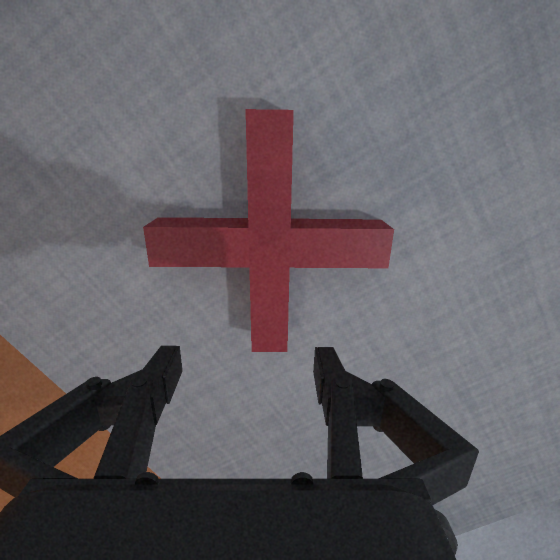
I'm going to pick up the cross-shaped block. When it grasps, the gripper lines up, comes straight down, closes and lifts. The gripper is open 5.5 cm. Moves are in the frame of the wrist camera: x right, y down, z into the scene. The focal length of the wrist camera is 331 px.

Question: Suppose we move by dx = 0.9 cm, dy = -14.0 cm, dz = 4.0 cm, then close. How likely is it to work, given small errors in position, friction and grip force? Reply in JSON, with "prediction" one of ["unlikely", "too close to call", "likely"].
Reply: {"prediction": "unlikely"}
